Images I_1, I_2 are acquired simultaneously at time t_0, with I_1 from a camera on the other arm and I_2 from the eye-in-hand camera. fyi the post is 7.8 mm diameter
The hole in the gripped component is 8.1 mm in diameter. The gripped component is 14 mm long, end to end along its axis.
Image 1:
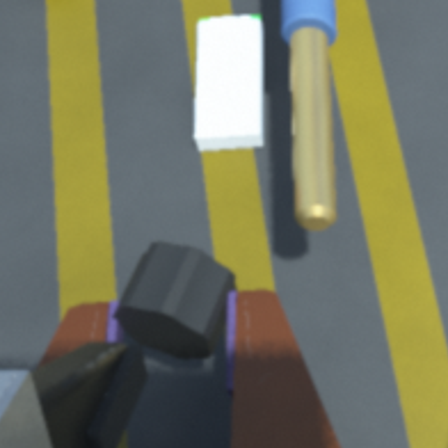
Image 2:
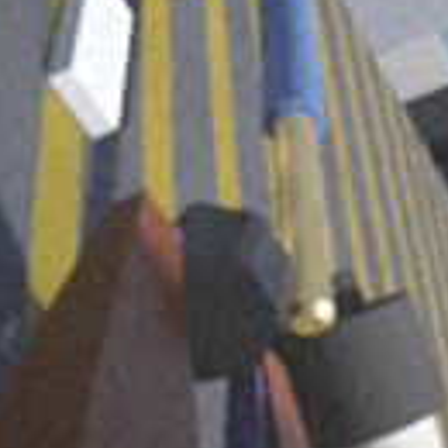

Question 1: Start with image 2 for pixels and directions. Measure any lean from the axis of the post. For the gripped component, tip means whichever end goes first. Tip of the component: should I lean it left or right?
Left.
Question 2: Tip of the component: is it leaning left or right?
Right.
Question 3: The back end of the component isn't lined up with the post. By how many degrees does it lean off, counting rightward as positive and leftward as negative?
-7°
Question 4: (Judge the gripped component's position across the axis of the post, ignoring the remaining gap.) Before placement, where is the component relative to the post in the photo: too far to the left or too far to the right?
It's too far to the left.
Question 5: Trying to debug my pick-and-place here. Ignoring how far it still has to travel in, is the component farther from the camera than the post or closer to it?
Closer
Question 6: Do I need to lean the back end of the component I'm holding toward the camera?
No.
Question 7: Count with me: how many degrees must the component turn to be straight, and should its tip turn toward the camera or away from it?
19 degrees, toward the camera.
